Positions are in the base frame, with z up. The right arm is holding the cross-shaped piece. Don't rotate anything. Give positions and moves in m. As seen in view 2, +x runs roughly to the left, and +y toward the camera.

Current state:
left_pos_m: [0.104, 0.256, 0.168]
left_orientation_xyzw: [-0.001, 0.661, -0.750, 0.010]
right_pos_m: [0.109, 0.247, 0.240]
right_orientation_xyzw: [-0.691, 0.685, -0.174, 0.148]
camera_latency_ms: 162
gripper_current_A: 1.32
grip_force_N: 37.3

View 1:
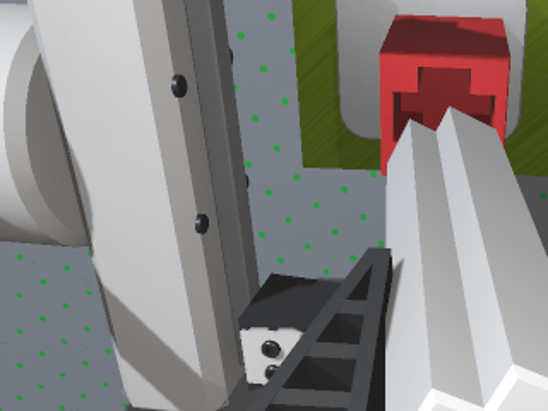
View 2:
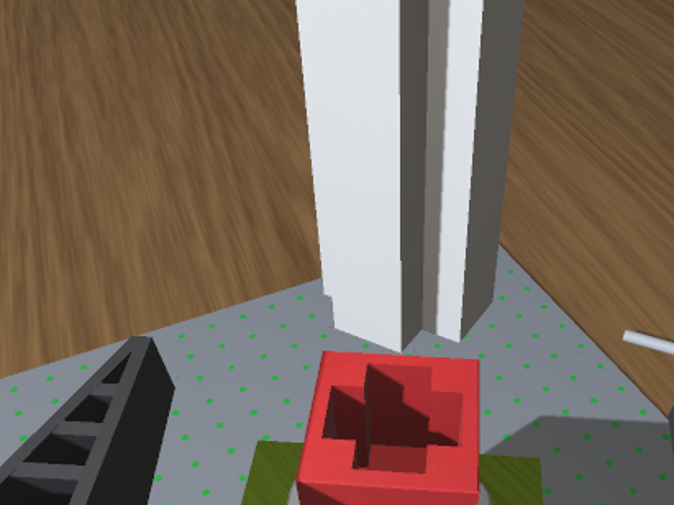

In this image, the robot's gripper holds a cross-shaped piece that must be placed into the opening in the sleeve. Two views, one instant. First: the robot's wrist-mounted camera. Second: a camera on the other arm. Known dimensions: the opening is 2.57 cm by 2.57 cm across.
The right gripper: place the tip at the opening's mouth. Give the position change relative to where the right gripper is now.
[0.002, 0.002, -0.027]
